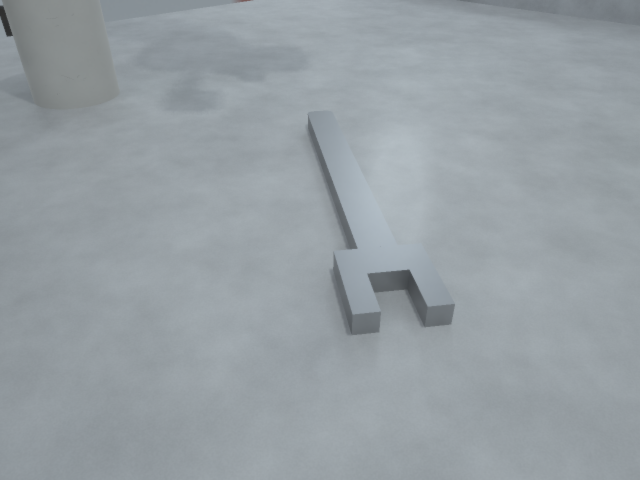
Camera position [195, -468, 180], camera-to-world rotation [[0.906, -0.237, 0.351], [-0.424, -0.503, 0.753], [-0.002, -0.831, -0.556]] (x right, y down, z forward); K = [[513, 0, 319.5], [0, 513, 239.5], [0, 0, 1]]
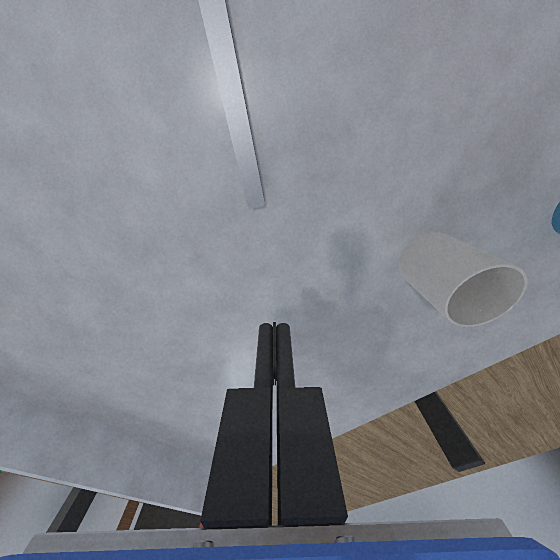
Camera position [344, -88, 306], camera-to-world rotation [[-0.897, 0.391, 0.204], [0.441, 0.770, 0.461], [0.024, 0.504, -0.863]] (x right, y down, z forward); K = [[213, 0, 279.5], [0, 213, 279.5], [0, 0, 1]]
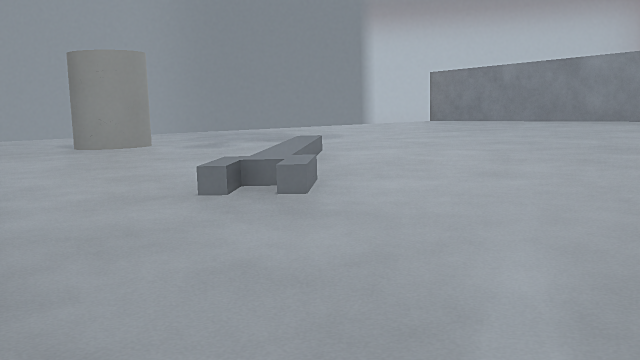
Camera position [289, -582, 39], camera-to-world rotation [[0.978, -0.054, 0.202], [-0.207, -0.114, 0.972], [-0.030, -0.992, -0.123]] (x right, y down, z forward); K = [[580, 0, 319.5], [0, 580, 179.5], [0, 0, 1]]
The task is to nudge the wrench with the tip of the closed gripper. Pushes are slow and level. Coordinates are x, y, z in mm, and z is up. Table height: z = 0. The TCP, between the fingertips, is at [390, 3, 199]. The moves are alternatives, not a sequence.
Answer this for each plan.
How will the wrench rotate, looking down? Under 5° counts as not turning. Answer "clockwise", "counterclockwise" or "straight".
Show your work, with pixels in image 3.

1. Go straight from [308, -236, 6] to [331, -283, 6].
Center of mass: [288, 156]
Path: [233, 166] to [282, 172]
Looking along the push, its line passes 55 mm right of the center of mass.
Pushing on the right turns it counterclockwise.
Answer: counterclockwise

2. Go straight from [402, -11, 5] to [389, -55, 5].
Center of mass: [288, 156]
Path: [313, 142] to [309, 144]
The line of the push goes through the center of mass.
That leaves almost no lever to turn it.
Answer: straight

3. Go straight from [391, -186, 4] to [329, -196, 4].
Center of mass: [288, 156]
Path: [347, 156] to [260, 161]
The line of the push goes through the center of mass.
That leaves almost no lever to turn it.
Answer: straight
